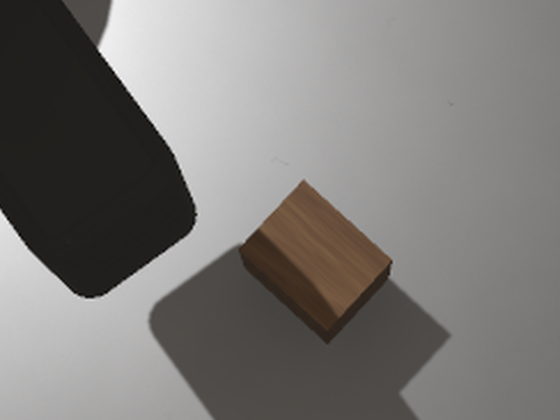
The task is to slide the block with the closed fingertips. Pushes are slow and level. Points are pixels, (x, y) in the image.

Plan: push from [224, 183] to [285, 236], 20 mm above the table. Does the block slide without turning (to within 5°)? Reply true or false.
true
